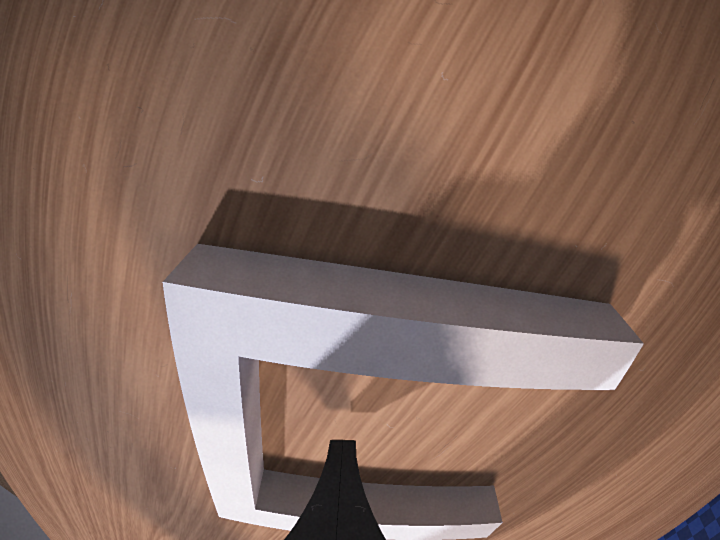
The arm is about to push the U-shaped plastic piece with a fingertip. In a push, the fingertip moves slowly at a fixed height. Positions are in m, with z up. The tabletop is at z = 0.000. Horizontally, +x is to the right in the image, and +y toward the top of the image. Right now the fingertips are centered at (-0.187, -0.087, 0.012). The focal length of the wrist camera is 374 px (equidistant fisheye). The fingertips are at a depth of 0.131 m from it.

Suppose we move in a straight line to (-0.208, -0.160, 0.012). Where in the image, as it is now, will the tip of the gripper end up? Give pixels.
(309, 517)

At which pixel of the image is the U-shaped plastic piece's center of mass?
(344, 444)

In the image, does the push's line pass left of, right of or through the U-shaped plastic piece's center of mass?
Through it

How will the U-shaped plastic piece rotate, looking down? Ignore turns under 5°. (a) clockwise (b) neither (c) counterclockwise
b

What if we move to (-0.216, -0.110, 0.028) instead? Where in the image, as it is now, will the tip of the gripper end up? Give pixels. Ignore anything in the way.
(272, 501)

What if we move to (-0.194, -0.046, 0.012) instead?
(319, 364)

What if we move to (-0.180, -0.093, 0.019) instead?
(363, 467)

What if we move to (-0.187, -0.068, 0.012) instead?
(343, 412)

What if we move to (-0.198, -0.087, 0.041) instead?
(307, 508)
